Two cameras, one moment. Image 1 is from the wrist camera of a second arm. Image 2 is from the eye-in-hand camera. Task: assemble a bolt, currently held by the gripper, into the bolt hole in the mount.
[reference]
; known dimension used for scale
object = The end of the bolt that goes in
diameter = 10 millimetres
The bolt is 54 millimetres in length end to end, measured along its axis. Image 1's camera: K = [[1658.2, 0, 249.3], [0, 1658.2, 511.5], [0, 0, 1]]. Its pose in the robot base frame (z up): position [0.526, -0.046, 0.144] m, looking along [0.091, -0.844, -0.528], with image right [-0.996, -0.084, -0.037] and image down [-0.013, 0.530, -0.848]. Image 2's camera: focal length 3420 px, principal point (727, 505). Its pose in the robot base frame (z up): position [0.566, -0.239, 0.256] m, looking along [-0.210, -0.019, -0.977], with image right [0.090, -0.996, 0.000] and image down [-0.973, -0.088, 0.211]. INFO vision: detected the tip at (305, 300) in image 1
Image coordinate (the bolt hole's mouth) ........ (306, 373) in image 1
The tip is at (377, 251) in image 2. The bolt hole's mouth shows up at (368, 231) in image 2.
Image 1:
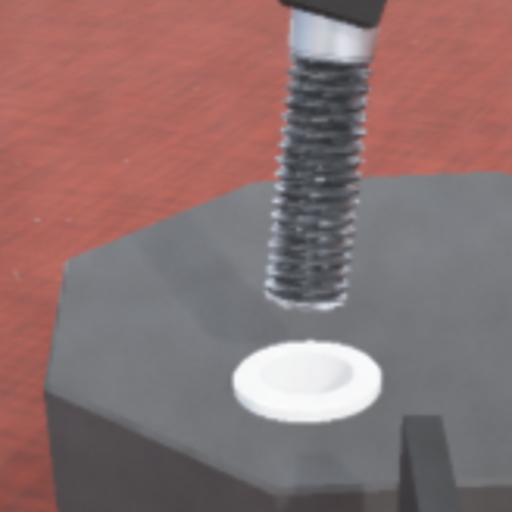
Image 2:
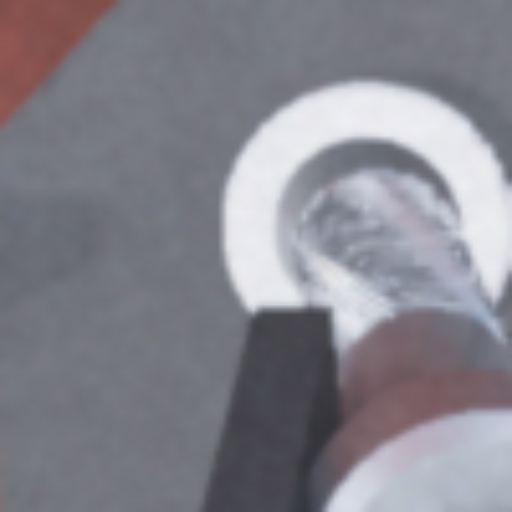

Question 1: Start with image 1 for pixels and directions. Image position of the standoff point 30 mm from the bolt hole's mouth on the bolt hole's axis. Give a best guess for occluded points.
(301, 127)
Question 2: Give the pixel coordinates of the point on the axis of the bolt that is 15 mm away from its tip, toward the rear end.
(318, 171)
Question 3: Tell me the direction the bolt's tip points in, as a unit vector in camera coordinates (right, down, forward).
[-0.09, 0.93, 0.36]
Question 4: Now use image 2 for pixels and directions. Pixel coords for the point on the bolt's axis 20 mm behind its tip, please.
(412, 354)
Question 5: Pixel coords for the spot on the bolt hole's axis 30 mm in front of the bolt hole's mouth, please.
(307, 309)
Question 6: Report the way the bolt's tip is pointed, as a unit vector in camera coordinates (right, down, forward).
[-0.18, -0.33, 0.92]
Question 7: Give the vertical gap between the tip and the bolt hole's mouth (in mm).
9
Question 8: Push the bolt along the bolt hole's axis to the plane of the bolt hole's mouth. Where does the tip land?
(392, 230)
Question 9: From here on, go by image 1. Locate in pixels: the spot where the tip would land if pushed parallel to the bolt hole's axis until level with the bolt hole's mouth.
(306, 367)
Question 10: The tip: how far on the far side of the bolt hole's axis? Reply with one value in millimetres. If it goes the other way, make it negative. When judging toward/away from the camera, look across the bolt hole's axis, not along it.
1
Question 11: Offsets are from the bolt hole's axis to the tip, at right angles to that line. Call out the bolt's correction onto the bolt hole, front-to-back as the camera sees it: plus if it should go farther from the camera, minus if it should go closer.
-1 mm
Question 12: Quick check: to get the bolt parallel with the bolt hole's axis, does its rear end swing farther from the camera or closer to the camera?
Closer
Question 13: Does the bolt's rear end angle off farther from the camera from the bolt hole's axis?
Yes
